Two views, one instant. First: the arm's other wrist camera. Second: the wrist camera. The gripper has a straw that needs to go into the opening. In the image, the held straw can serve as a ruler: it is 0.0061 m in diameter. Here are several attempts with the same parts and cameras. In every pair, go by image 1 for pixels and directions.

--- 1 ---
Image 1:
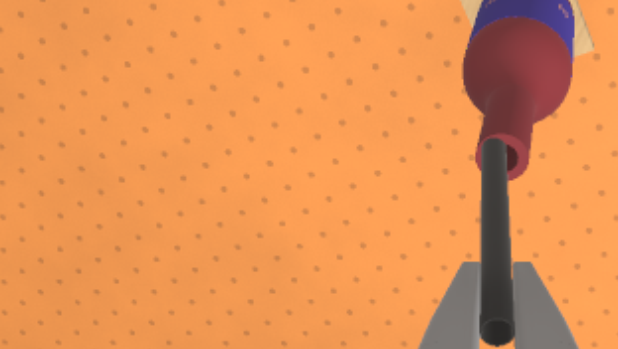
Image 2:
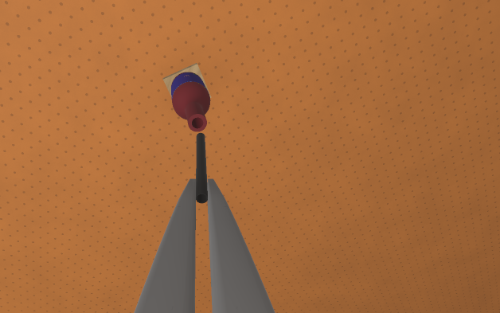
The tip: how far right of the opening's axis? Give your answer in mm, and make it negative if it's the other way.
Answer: -2.5
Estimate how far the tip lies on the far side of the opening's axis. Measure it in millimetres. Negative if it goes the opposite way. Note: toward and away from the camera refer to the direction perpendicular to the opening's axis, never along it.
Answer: -6.9
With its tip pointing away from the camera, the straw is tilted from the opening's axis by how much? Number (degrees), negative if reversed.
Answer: 3
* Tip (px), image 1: (493, 148)

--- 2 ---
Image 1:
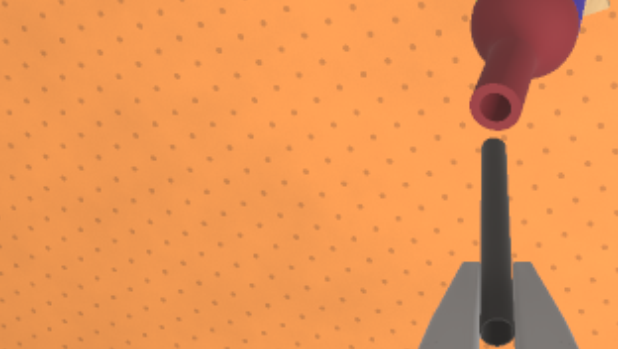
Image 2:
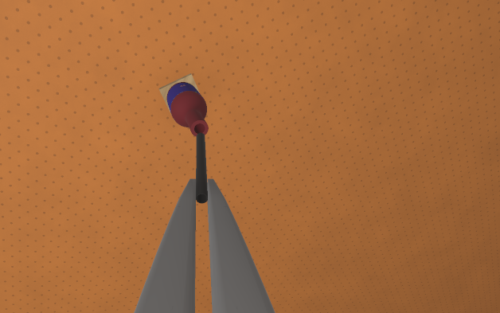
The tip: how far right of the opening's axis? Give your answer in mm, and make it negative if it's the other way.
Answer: 3.0
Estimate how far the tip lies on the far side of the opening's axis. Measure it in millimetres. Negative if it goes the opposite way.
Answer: 0.1
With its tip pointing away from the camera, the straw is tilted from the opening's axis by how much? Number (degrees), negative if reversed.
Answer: 7
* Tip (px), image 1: (493, 148)

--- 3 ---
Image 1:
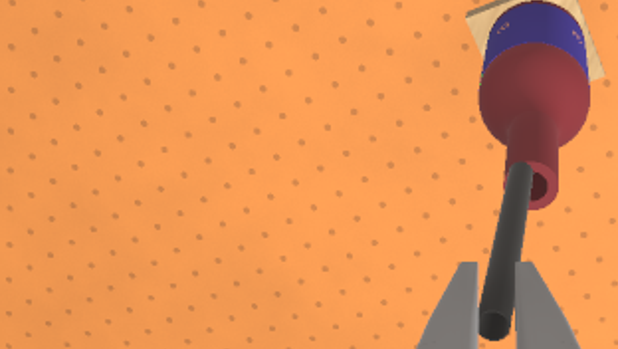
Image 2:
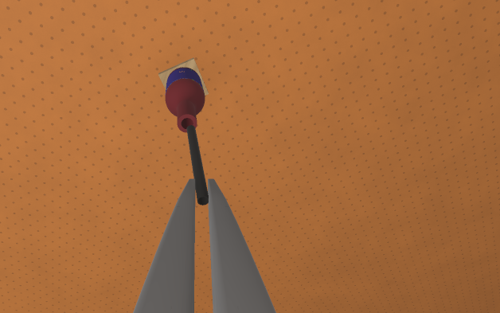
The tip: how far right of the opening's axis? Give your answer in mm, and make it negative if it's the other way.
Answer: -2.7
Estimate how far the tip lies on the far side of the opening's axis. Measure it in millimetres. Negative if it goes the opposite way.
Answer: -3.8
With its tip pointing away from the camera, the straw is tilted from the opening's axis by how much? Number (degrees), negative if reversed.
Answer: 6
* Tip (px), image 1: (520, 173)

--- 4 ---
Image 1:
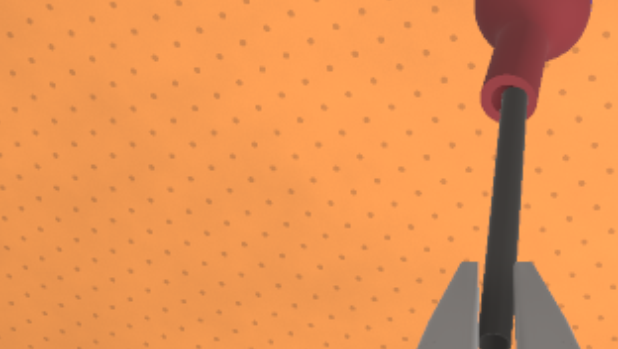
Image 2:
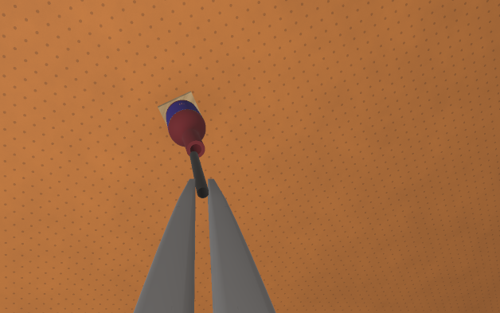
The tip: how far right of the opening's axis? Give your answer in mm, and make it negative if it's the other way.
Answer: 1.4
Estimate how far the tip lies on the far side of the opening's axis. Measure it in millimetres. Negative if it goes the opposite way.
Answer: -3.3
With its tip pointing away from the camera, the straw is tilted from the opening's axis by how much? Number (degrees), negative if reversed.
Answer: -6
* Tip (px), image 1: (514, 97)

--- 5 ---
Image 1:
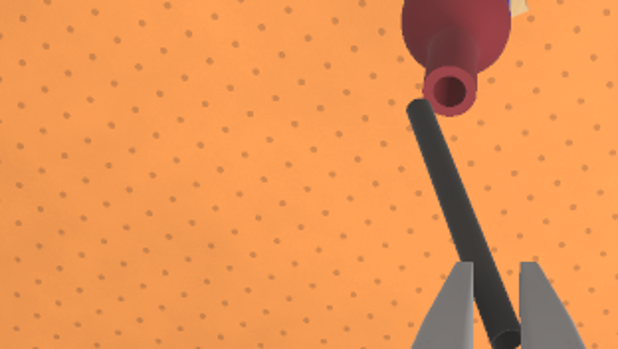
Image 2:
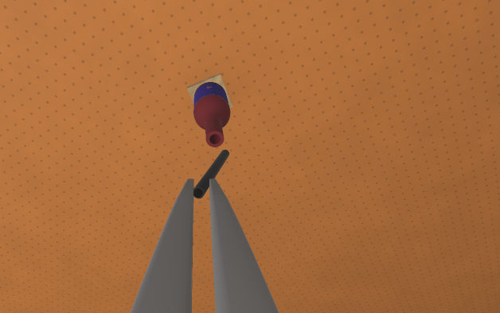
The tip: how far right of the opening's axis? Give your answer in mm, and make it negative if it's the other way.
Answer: -6.9
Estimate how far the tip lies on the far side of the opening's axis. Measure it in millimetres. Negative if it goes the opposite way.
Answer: -2.0
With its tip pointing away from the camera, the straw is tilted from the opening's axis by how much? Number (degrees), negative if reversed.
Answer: -10
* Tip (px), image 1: (418, 109)

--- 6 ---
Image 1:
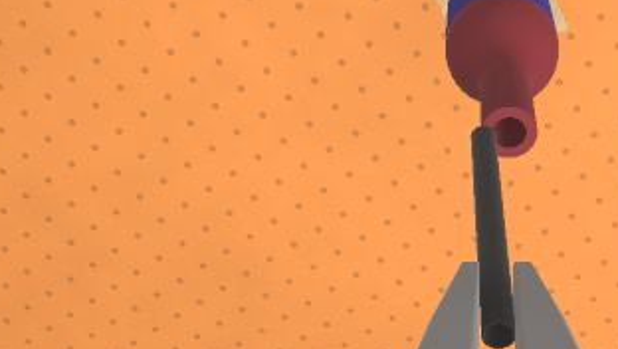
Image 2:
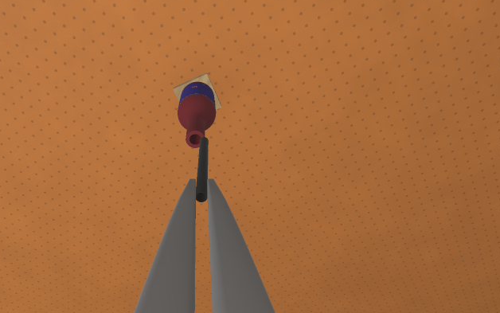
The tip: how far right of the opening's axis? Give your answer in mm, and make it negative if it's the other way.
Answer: -6.4
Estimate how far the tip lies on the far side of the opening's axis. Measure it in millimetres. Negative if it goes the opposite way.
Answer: -0.5
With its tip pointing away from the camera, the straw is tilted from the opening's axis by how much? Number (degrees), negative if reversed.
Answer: -2
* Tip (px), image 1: (483, 136)
